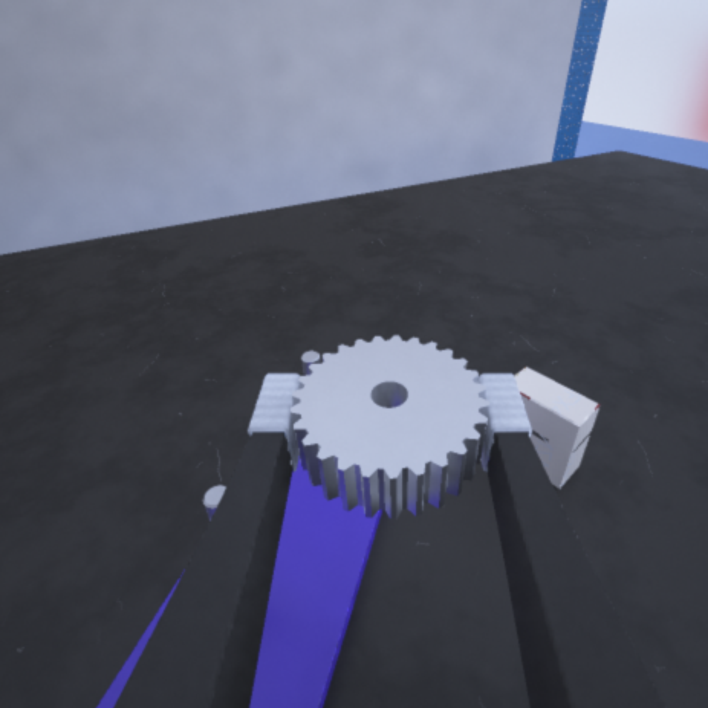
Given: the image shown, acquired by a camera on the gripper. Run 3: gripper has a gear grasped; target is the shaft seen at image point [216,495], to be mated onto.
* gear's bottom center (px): (390, 434)
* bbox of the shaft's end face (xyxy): [204, 485, 228, 504]
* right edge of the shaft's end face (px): (228, 492)
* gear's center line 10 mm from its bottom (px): (389, 401)
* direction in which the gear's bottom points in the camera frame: [0.01, 0.81, 0.58]
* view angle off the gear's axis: 41°
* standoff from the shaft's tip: 18.9 mm
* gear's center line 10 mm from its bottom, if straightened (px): (390, 400)
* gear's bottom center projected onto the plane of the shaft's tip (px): (390, 491)
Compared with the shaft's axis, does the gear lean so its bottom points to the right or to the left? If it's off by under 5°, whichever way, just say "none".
none
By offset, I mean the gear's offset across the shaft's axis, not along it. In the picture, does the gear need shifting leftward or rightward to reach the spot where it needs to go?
It needs shifting leftward.
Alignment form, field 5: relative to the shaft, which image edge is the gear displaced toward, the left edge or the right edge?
Right edge
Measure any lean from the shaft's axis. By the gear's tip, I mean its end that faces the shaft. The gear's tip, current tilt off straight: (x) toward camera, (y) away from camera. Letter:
y
